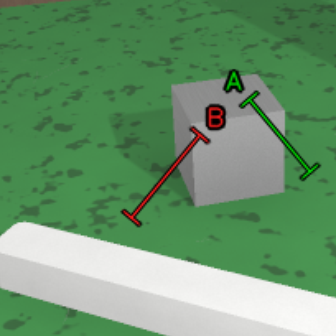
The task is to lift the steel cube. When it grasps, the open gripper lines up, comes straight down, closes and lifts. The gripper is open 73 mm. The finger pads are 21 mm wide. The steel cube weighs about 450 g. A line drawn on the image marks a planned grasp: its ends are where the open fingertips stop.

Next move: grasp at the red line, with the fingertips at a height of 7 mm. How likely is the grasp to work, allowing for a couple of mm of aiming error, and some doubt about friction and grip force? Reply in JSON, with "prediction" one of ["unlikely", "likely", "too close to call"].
{"prediction": "unlikely"}
